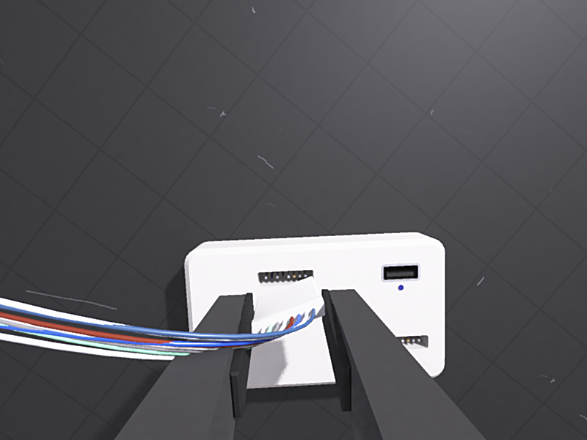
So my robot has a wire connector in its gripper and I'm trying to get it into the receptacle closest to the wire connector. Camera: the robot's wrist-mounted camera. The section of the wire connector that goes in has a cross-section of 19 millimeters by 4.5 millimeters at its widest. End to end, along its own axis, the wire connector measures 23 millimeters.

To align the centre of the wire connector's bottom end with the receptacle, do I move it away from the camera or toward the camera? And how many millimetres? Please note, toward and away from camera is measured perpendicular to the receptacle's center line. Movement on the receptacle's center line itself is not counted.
Toward, 2 mm
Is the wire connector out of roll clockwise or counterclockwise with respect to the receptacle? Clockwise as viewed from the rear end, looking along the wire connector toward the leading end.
Counterclockwise
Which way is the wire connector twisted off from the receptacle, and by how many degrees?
Counterclockwise, 19°
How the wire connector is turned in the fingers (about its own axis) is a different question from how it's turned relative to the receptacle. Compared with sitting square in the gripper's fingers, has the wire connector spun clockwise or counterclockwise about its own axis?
Counterclockwise
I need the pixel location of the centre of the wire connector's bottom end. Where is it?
(287, 292)
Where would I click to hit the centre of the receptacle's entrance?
(285, 278)
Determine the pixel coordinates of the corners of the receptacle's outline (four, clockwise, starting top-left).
(257, 272), (313, 269), (314, 283), (258, 286)
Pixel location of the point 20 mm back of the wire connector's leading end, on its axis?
(288, 315)
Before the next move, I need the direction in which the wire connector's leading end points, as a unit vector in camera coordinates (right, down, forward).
[-0.03, -0.11, 0.99]
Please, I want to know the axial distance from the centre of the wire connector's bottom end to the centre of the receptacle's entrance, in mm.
10 mm
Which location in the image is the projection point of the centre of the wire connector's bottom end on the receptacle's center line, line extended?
(286, 286)
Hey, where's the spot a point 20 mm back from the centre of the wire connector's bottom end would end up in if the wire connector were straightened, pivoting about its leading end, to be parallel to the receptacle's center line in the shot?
(288, 315)
